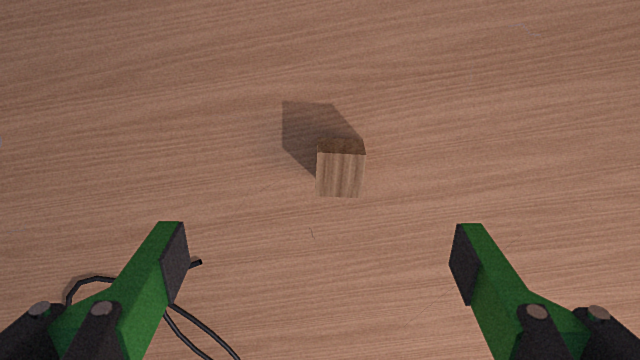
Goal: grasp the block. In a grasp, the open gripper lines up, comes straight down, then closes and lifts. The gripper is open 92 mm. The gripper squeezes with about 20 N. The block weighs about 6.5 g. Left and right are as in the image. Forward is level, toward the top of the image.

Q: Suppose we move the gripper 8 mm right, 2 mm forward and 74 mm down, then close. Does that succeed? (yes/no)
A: yes
